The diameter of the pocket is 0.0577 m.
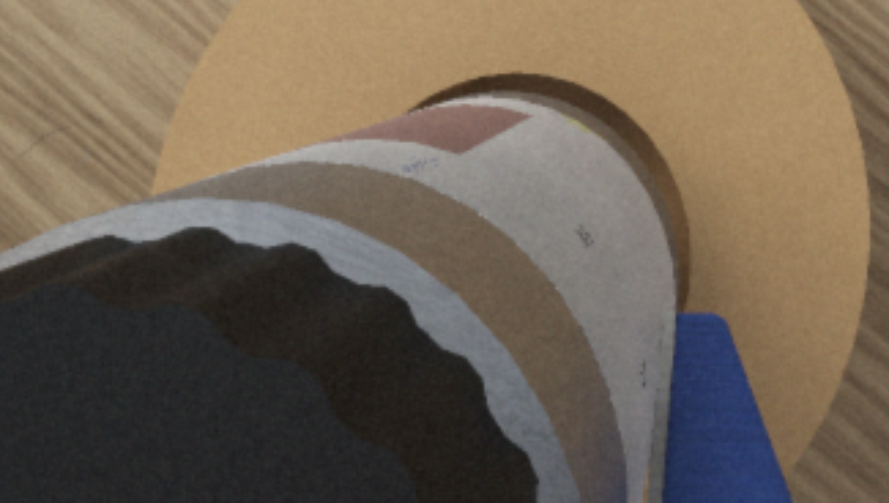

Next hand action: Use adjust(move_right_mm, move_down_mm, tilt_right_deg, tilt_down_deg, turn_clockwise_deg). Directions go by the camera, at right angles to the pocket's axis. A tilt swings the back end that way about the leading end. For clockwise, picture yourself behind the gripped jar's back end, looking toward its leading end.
adjust(0.0, -0.8, 0, 0, 0)
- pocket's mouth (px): [509, 260]
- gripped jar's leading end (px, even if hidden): [500, 275]
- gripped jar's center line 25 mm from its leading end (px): [447, 336]
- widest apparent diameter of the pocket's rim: 392 px
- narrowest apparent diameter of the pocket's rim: 359 px
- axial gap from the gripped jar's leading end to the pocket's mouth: 5 mm
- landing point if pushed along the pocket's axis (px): [509, 265]
